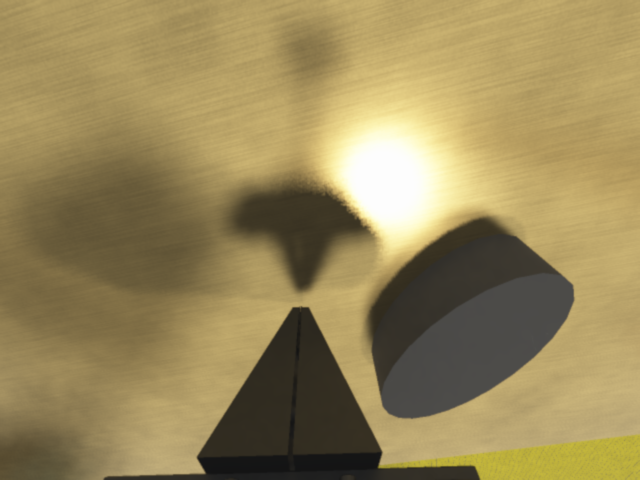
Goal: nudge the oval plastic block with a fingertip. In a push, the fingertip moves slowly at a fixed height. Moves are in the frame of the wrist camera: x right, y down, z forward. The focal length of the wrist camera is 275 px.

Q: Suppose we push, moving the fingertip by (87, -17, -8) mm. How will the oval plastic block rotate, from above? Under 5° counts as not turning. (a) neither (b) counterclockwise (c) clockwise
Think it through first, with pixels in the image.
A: The push goes from (301, 312) to (460, 285).
In the image, it goes mostly right.
The center of mass is at (450, 337). Projected to the push's height, it's at (446, 329).
The push's line passes above the center of mass.
Pushing right, above the center of mass, turns it clockwise.
Answer: c
